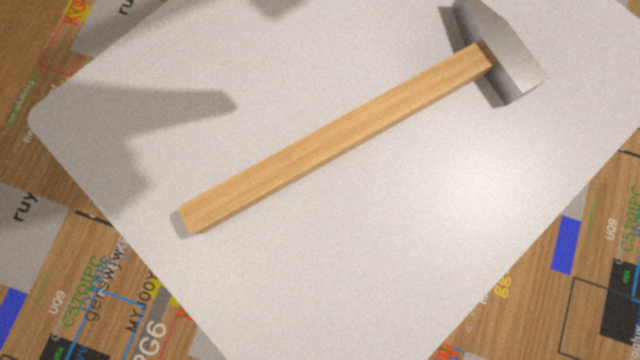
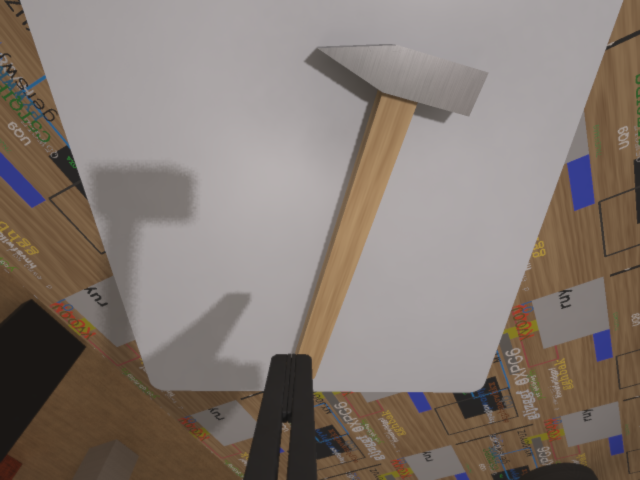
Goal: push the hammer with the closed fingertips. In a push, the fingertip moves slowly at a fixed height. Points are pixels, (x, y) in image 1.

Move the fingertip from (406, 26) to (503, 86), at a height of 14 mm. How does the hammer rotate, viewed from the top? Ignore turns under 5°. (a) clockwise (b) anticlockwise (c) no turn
b
